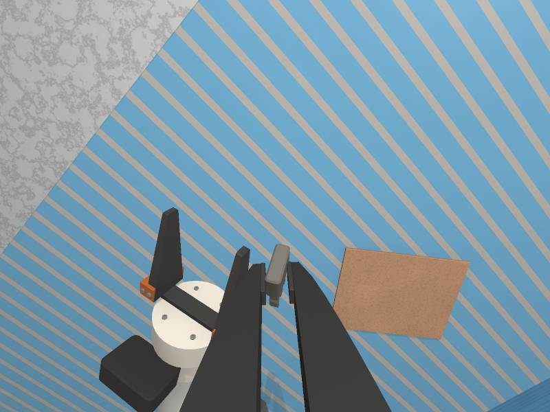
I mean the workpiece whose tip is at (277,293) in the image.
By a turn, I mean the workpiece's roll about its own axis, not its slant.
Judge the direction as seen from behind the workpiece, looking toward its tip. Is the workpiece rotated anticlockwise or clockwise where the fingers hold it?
Clockwise

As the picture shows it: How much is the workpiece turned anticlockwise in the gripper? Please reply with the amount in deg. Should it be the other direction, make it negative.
-17
